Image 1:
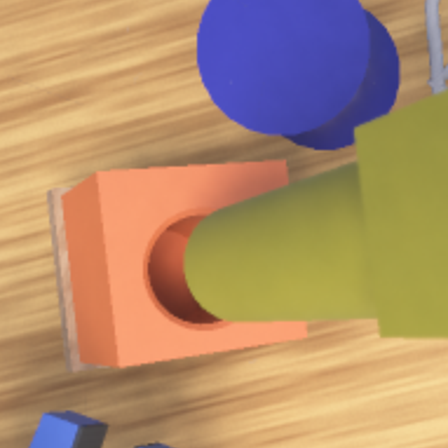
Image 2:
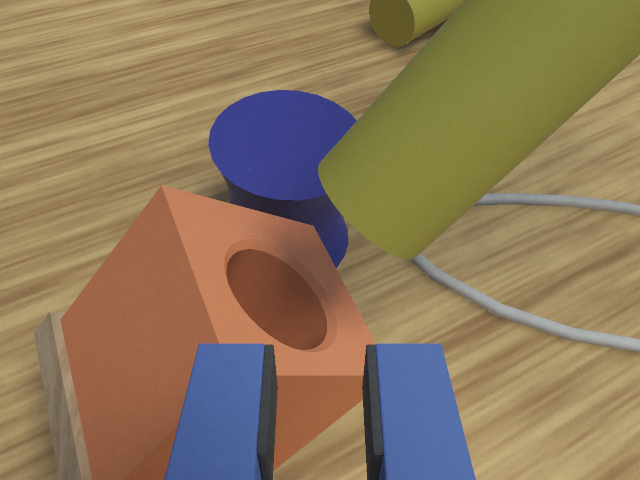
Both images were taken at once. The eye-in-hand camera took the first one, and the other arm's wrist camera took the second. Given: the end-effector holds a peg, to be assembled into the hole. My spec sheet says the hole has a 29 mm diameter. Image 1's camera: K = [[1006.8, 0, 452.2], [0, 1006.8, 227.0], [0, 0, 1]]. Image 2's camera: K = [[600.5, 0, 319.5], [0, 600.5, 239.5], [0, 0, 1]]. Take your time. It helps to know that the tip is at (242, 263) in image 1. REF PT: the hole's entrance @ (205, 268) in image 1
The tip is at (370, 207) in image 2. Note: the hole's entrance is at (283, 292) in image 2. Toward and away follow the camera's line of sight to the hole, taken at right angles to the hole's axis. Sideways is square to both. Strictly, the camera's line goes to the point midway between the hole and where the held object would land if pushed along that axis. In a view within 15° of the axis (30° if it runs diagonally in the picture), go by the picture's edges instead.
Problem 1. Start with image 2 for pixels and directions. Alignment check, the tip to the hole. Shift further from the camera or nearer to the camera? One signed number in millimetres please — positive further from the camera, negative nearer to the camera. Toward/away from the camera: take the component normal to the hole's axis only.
0.3
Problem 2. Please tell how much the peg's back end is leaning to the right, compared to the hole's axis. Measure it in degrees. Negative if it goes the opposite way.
0
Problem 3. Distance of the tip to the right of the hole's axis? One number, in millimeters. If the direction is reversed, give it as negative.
0.3
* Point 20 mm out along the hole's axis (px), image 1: (229, 264)
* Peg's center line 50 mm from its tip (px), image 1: (326, 247)
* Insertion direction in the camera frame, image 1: [-0.51, 0.09, 0.86]
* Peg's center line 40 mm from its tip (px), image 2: (518, 58)
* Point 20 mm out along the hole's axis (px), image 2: (339, 236)
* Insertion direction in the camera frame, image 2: [-0.63, 0.64, 0.44]
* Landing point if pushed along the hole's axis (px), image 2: (283, 293)
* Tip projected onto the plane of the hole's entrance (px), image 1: (205, 270)
